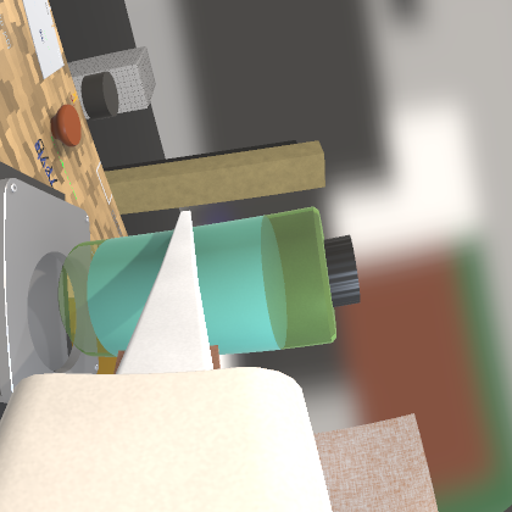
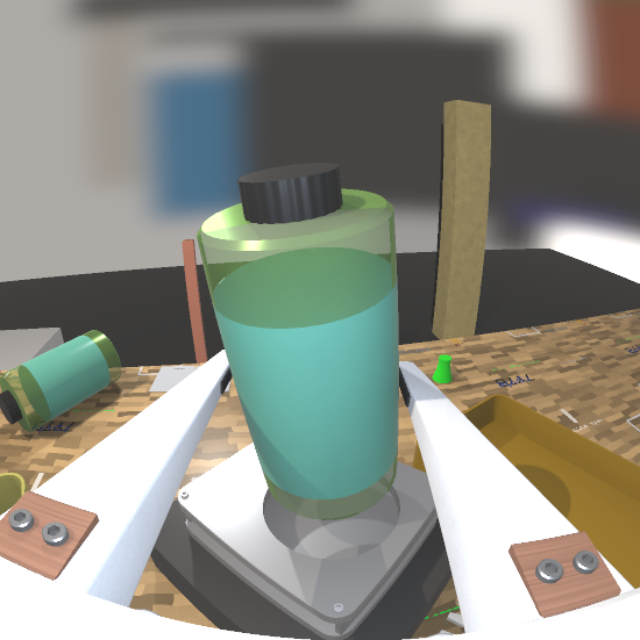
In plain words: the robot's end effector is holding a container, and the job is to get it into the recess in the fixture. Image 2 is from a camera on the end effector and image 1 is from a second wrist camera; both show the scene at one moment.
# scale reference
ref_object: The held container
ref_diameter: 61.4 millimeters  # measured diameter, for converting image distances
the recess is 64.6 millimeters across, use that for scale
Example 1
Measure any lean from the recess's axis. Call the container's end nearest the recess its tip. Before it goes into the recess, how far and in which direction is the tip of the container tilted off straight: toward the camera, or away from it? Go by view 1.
9° away from the camera

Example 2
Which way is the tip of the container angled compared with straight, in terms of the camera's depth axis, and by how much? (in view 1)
Away from the camera, 9°

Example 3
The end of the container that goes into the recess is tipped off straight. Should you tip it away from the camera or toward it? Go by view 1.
toward

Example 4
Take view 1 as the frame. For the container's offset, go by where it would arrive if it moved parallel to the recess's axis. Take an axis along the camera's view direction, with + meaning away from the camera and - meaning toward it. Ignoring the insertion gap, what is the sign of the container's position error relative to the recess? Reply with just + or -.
+

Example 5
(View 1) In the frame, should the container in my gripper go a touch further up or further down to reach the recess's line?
down

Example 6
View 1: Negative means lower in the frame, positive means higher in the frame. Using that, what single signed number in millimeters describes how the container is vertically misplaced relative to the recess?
+7 mm

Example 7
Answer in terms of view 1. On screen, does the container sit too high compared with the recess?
Yes
